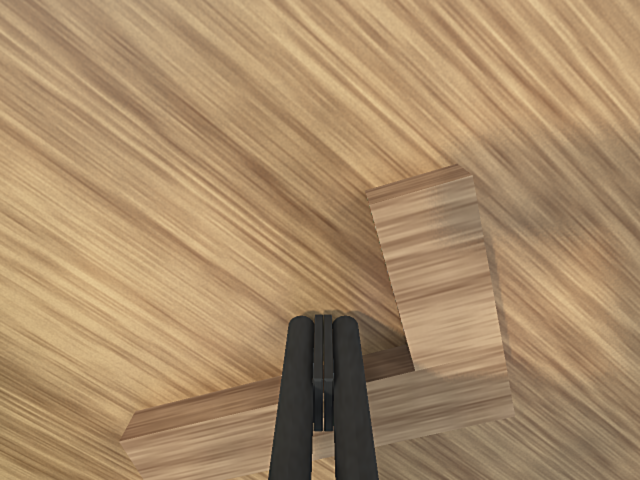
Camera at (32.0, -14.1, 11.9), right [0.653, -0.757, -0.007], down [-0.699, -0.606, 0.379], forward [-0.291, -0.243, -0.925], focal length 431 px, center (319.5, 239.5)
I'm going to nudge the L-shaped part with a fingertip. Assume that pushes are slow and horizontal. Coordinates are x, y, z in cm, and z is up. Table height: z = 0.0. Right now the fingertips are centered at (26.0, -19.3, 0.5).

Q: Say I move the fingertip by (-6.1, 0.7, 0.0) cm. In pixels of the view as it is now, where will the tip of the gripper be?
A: (193, 435)

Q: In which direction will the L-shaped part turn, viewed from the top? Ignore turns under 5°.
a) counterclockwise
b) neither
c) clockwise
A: a

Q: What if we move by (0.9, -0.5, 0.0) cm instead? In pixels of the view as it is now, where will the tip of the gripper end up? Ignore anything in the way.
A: (354, 327)
